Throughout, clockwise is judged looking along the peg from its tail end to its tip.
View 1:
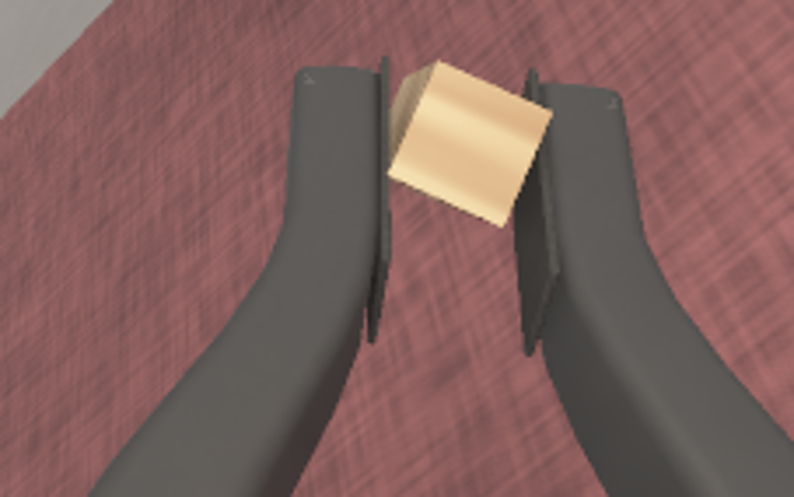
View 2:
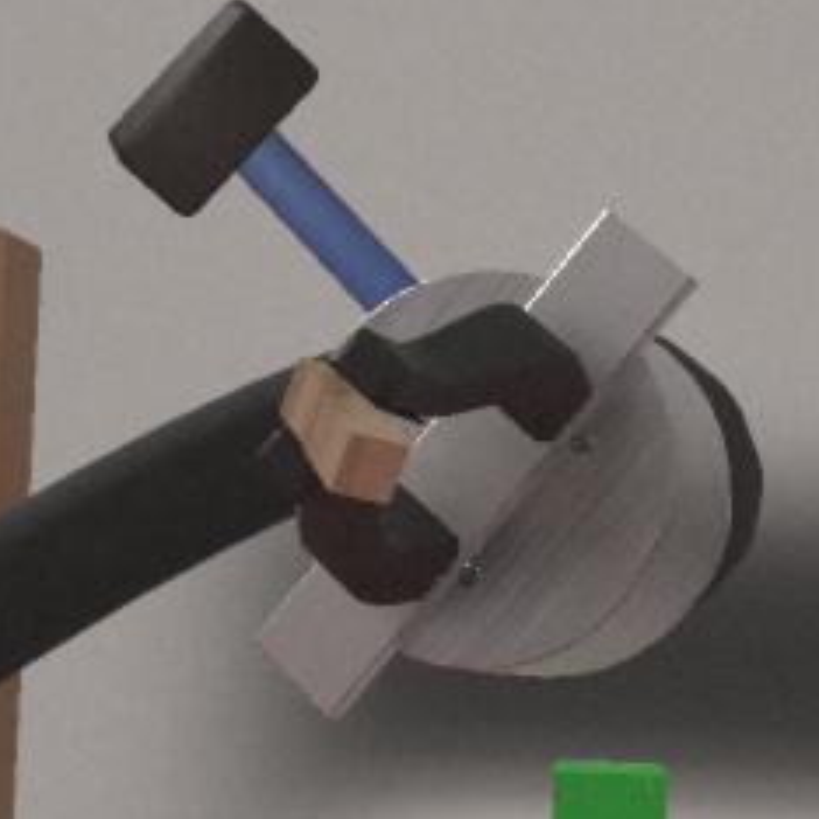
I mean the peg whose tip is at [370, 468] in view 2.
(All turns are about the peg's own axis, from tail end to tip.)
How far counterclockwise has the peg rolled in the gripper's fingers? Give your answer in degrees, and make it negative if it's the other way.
-20
